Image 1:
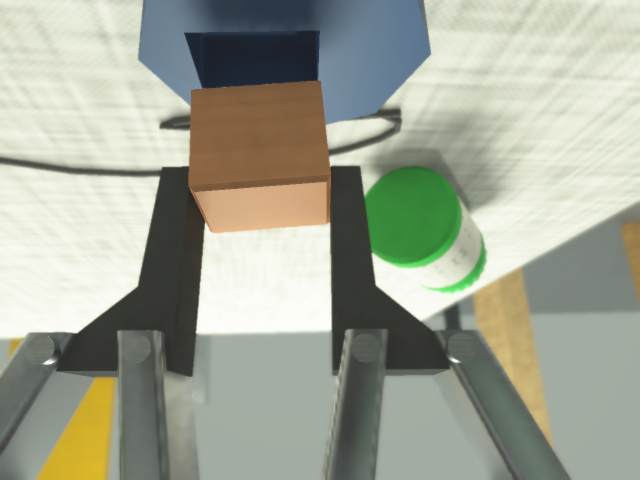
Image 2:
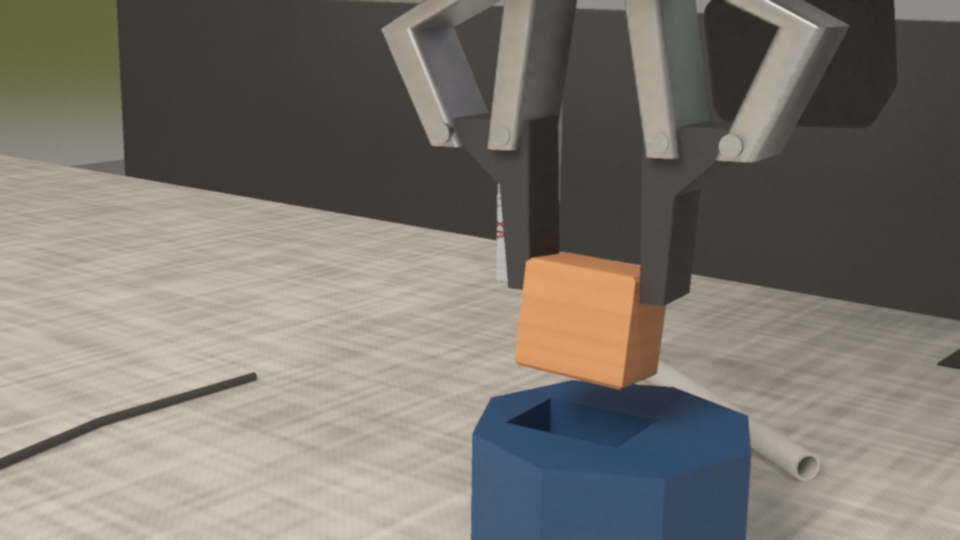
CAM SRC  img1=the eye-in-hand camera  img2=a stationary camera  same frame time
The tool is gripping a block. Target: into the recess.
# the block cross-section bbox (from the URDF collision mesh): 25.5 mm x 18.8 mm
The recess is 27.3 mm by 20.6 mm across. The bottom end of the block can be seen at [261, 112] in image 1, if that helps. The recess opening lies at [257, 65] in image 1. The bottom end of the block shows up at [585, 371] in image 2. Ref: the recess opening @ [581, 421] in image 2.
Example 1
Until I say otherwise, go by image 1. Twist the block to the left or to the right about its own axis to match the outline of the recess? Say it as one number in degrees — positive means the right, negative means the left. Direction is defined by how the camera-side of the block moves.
+1
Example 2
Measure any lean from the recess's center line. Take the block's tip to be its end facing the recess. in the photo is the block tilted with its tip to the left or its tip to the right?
left
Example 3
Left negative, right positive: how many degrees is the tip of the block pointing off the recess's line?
-2°
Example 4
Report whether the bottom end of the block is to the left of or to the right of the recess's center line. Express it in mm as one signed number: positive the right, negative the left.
+0.9
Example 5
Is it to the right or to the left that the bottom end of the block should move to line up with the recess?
left
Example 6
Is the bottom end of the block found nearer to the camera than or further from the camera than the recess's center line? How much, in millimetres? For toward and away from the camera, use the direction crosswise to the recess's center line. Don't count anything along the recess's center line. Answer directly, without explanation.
further, 0.5 mm
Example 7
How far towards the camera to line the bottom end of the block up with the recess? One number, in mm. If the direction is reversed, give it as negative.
+0.5
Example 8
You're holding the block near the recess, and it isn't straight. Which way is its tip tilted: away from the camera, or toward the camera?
away
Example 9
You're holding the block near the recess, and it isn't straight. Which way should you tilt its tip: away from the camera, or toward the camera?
toward
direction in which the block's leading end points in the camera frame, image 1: [-0.09, -0.90, 0.42]
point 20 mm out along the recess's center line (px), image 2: [584, 334]
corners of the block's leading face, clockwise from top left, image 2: [519, 365], [555, 354], [651, 377], [619, 389]
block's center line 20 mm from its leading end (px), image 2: [597, 281]
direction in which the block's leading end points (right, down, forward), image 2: [-0.11, 0.98, 0.16]
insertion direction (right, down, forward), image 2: [-0.01, 0.97, 0.23]
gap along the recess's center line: 11.9 mm
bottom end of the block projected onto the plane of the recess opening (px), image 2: [584, 423]
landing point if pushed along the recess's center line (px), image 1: [261, 66]
